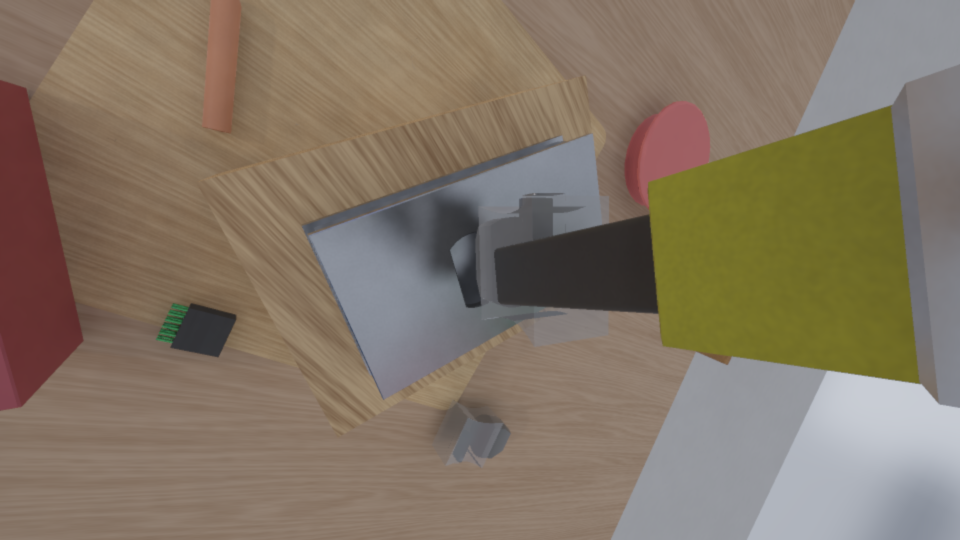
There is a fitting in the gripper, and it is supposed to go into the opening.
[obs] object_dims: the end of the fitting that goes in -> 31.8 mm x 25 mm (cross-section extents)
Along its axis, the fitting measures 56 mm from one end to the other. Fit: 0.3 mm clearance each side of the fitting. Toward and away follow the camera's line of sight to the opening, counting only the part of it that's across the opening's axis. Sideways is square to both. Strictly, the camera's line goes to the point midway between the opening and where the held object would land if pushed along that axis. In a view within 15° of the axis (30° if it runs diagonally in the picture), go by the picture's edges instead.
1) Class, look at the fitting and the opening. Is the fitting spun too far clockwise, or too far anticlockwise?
clockwise

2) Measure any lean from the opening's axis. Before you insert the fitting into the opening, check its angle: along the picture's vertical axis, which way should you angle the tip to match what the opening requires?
Up

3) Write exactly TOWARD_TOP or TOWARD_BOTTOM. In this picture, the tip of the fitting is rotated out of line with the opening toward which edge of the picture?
TOWARD_BOTTOM

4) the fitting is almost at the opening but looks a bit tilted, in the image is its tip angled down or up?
its tip is angled down.

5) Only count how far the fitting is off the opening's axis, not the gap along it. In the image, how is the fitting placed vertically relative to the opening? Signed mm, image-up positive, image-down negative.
+6.0 mm

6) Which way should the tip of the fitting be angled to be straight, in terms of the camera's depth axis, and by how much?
Toward the camera, 12°

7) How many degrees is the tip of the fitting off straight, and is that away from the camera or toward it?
12°, away from the camera

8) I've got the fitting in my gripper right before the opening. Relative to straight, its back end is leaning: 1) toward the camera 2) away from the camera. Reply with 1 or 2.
1
